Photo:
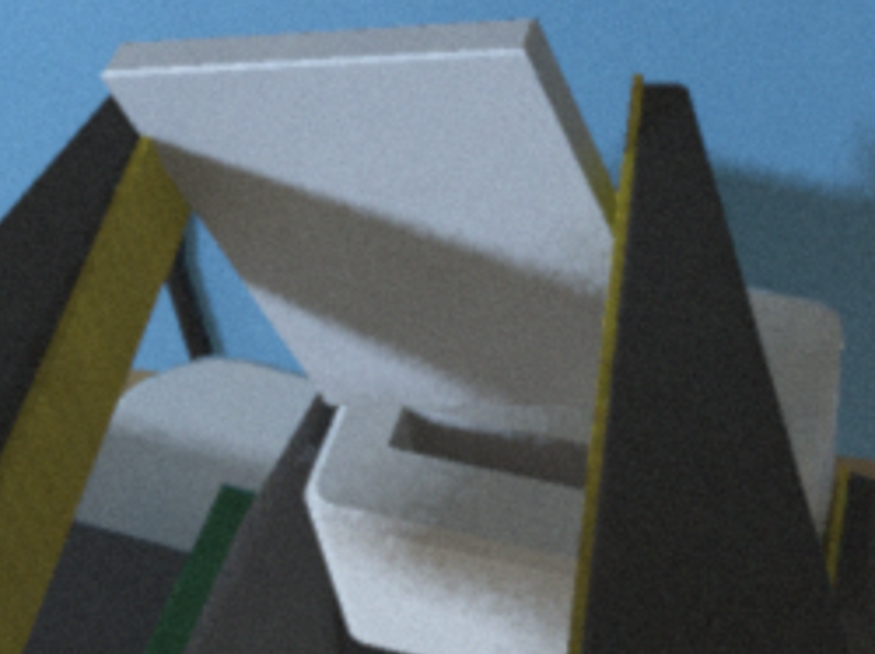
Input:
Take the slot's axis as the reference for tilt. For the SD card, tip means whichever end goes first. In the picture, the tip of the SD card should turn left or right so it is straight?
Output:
left

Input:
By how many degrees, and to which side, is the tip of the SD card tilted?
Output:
13° to the right

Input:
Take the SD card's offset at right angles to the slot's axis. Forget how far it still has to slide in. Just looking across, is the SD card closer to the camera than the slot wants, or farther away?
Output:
closer

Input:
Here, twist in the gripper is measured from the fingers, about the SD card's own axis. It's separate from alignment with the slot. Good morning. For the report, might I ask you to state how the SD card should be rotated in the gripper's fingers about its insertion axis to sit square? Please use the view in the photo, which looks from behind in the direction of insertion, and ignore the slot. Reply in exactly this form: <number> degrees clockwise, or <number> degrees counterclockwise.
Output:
7 degrees counterclockwise

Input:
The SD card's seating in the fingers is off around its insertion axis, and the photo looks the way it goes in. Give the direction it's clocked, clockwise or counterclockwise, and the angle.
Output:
clockwise, 7°

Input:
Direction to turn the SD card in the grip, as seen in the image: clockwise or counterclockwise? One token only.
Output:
counterclockwise

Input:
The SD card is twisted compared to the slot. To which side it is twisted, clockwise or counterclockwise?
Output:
Counterclockwise

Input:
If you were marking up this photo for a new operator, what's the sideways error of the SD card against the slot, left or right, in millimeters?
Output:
Left, 3 mm

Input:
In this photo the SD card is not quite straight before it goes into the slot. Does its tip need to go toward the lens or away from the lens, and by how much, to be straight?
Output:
Away from the lens, 6°

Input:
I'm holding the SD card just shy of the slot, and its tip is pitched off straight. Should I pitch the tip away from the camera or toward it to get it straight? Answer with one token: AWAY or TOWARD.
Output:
AWAY

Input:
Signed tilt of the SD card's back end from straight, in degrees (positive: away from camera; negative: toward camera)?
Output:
+6°
